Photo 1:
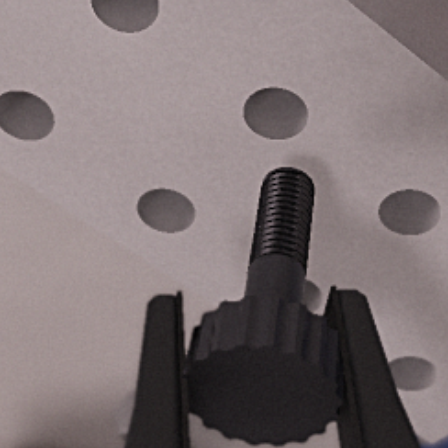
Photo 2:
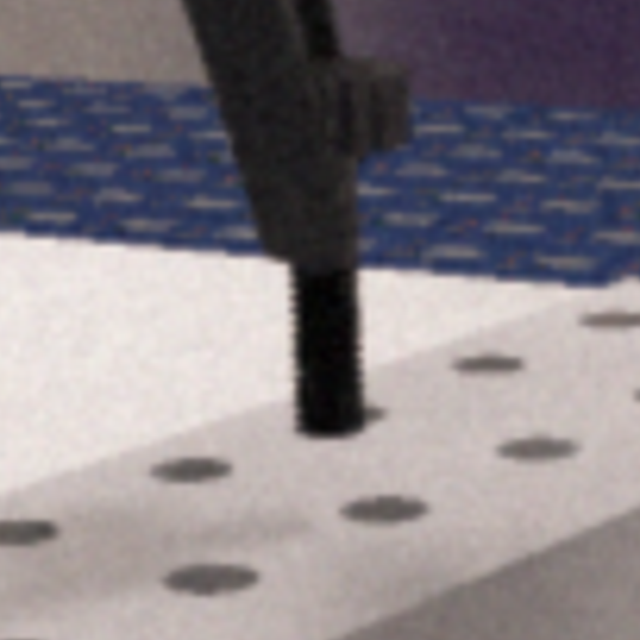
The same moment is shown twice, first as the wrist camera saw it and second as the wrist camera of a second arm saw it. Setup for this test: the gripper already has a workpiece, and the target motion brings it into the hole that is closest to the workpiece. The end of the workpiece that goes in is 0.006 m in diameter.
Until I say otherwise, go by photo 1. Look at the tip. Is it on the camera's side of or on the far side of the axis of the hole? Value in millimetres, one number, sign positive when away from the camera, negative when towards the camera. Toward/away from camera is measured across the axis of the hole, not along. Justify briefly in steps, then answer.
Photo 1: tip at [288, 186], hole at [275, 114]
Photo 2: tip at [330, 430], hole at [384, 510]
Let g be the gap along the axis, d the offset away from photo 1's camera, and s the offset to the right in photo 1
s ≈ 2.6 mm
In photo 1 it looks 7.6 mm out along the axis: 0.61 g + 0.79 d - 0.01 s = 7.6
In photo 2 it looks 6.5 mm out along the axis: 0.96 g + 0.02 d - 0.29 s = 6.5
Solving: g = 7.5 mm, d = 3.9 mm
Answer: 3.9
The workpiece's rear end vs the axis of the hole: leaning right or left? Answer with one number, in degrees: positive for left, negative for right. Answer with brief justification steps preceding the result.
Tip at [288, 186]
20 mm back along its center line: [270, 324]
If it were straight, that would be at [270, 324]
The difference has a component of 0.0 px right
At about 10.54 px/mm, that's 0.0 / 10.54 = 0.0 mm
Its rear end leans asin(0.0 / 20) = 0° that way
Answer: 0
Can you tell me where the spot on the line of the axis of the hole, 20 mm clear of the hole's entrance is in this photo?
[256, 236]
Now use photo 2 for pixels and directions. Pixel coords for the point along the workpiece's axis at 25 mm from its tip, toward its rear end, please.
[318, 118]
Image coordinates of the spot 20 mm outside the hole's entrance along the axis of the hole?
[376, 267]
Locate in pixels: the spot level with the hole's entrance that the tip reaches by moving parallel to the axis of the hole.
[333, 519]
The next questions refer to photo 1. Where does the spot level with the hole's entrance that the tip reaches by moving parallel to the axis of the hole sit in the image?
[293, 143]
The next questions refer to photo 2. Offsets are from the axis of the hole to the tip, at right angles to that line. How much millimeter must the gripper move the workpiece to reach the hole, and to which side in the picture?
4.1 mm to the right
